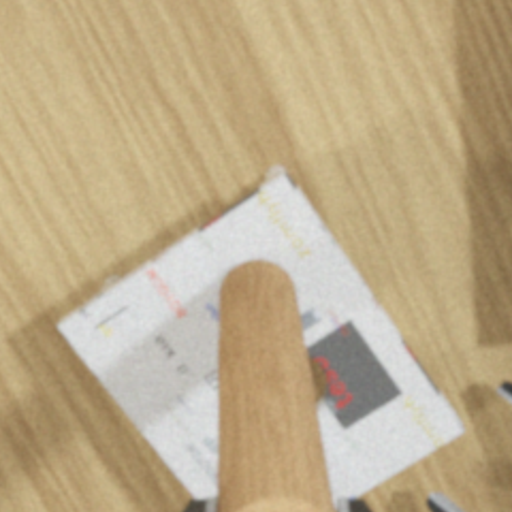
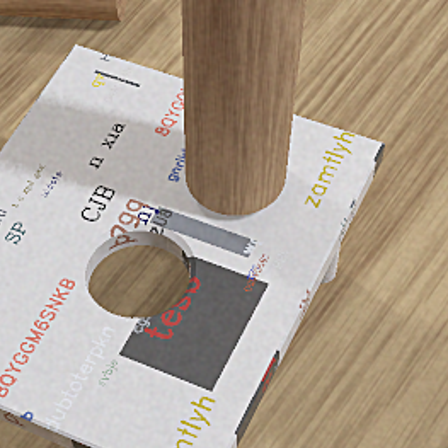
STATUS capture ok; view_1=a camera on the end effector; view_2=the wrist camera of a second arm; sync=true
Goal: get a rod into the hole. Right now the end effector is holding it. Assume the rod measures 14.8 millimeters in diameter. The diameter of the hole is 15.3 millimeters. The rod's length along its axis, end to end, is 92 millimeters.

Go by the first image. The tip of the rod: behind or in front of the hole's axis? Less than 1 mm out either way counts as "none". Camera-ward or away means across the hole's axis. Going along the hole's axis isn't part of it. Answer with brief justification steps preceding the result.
The first image: tip at [257, 296], hole at [289, 389]
The second image: tip at [235, 174], hole at [137, 270]
Let g be the gap along the axis, d the offset away from the first image's camera, and s the offset to the right in the first image
s ≈ -6.2 mm
In the first image it looks -17.7 mm out along the axis: 0.4 g + 0.92 d + 0.03 s = -17.7
In the second image it looks 12.1 mm out along the axis: 0.59 g - 0.31 d - 0.75 s = 12.1
Solving: g = 2.1 mm, d = -20.0 mm
So: in front
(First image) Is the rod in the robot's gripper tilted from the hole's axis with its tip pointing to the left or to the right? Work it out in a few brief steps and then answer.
Tip at [257, 296]
50 mm back along its center line: [266, 406]
If it were straight, that would be at [252, 405]
The difference has a component of 14.4 px to the right
At about 6.67 px/mm, that's 14.4 / 6.67 = 2.2 mm
Its tail end leans asin(2.2 / 50) = 3° that way, so its tip points to the left
So: left
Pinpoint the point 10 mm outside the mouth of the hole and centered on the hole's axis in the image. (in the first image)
[289, 410]
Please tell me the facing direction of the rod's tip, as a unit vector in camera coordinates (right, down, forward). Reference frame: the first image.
[-0.04, -0.35, 0.94]
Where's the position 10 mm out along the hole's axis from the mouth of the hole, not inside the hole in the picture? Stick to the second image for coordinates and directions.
[132, 226]
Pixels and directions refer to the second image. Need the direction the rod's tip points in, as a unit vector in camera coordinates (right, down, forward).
[0.04, 0.41, 0.91]
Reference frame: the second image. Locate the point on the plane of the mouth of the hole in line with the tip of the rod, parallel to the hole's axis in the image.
[235, 183]
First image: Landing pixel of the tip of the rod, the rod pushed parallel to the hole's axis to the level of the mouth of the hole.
[257, 292]
